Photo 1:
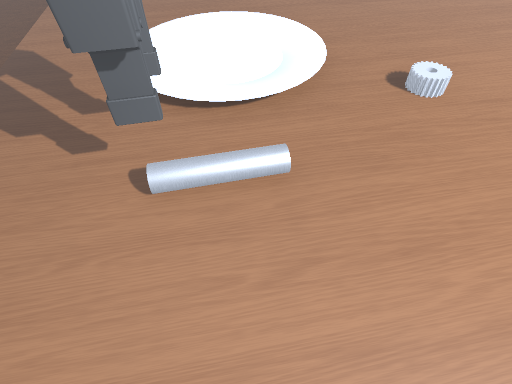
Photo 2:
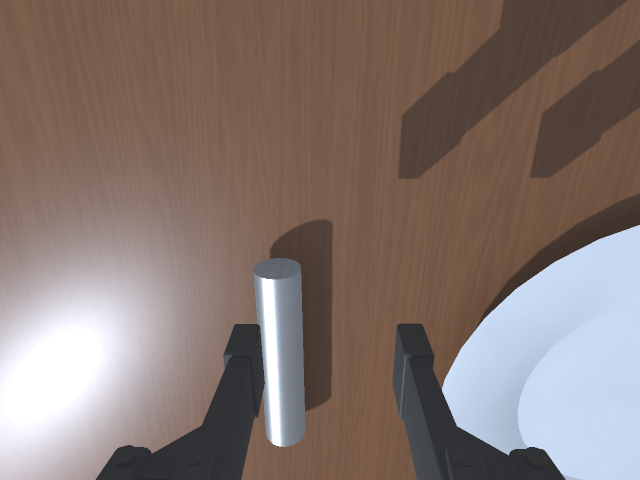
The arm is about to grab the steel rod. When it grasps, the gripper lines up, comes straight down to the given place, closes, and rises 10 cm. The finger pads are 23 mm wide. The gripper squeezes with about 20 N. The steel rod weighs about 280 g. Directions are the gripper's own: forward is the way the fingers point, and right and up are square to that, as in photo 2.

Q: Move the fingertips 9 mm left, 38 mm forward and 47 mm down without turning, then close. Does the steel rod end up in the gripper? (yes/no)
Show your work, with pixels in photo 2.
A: Open fingertips: (261, 383) and (356, 383)
Their height above the table: 25 mm
Way in: clear.
Between the pads: nothing. They close 3 mm short of it.
Answer: no
